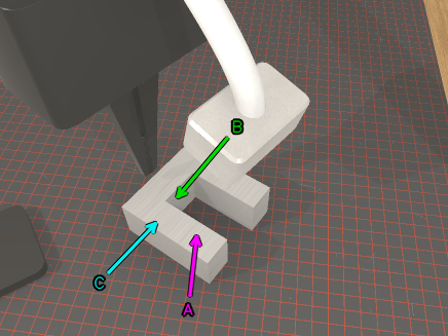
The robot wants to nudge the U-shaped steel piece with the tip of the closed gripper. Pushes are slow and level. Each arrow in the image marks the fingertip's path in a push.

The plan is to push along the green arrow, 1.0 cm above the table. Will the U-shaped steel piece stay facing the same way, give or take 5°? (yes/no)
no
